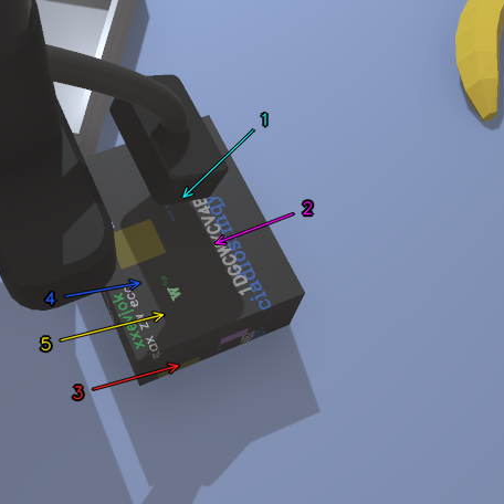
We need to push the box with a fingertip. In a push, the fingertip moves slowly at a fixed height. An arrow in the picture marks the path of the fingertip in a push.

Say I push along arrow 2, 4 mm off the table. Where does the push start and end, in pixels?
From (293, 213) to (216, 243)

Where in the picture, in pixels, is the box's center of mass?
(175, 247)

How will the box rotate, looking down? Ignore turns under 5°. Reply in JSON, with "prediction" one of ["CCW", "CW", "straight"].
{"prediction": "straight"}
